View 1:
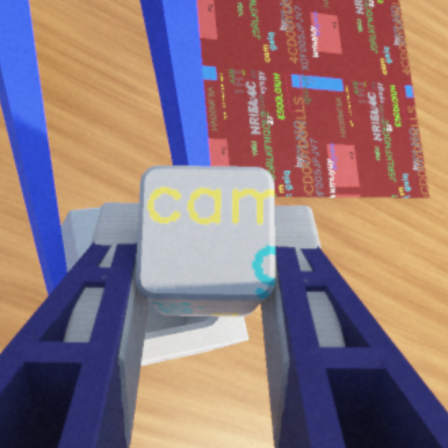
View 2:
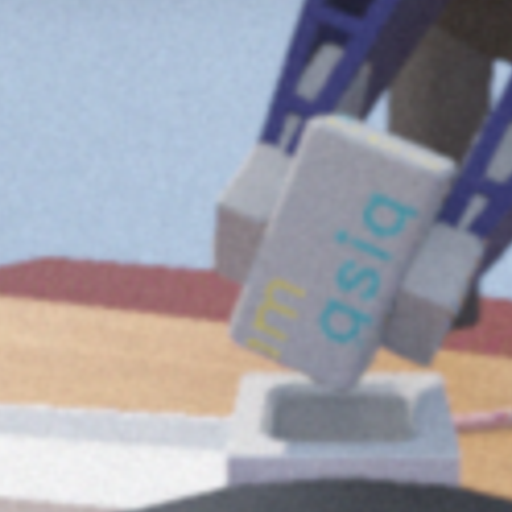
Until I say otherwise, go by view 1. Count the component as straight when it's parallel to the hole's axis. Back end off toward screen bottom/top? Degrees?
Toward screen bottom, 5.3°
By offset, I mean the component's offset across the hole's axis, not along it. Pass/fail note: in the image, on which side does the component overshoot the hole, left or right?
Right
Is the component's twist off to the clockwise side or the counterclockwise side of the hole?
clockwise
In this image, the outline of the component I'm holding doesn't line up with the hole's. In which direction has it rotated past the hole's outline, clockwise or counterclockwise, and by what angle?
Clockwise, 13.6°.
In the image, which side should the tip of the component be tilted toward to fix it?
Left
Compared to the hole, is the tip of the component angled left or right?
Right.
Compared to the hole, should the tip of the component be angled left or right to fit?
Left.
